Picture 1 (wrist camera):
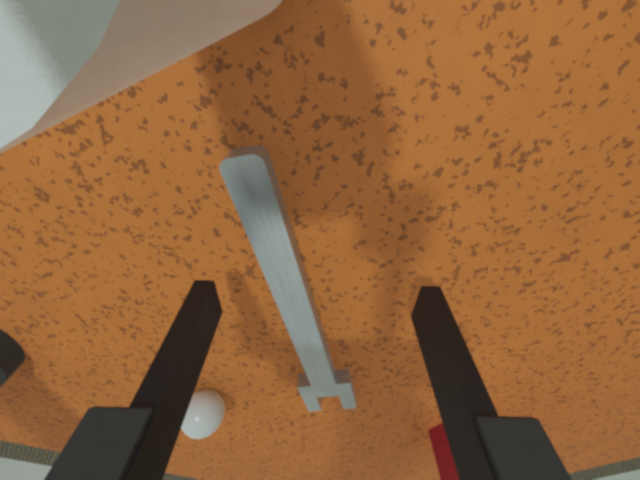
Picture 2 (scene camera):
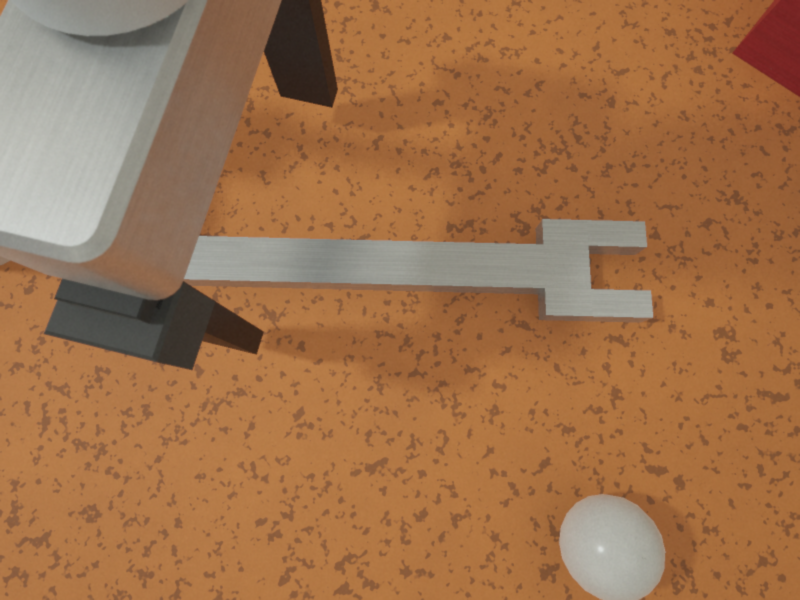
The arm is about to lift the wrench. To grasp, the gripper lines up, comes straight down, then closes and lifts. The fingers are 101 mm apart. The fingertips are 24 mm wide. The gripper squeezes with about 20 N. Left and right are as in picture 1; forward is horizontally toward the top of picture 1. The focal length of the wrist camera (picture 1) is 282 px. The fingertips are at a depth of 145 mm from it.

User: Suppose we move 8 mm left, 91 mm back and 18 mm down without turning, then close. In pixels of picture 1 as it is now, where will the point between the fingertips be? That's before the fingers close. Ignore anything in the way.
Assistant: (307, 361)

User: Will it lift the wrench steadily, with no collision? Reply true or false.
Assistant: true
